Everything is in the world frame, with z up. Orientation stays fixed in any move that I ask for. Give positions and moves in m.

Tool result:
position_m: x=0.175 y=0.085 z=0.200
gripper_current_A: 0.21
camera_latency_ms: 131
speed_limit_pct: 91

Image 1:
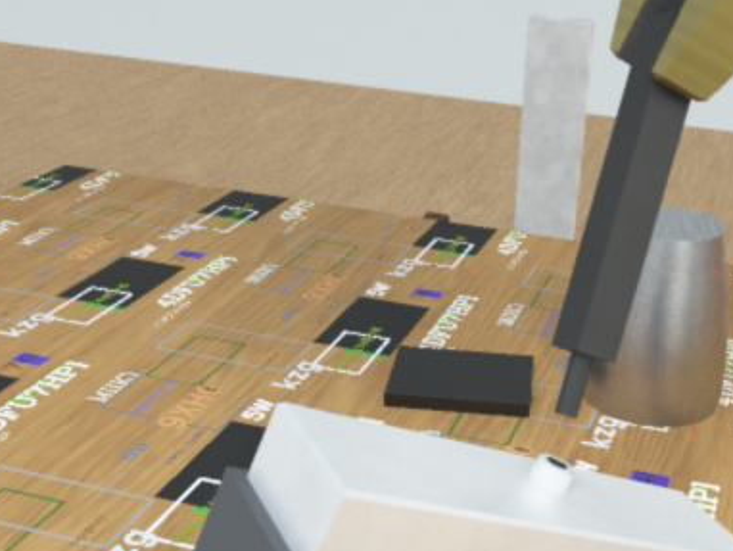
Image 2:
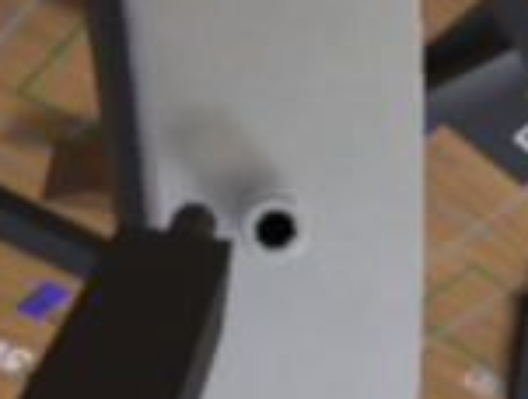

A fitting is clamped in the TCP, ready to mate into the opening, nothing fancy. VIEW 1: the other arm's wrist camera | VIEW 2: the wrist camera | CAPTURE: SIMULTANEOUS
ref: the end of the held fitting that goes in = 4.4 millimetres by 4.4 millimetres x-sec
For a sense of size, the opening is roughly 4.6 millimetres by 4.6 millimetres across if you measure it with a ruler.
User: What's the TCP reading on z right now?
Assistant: 0.200 m
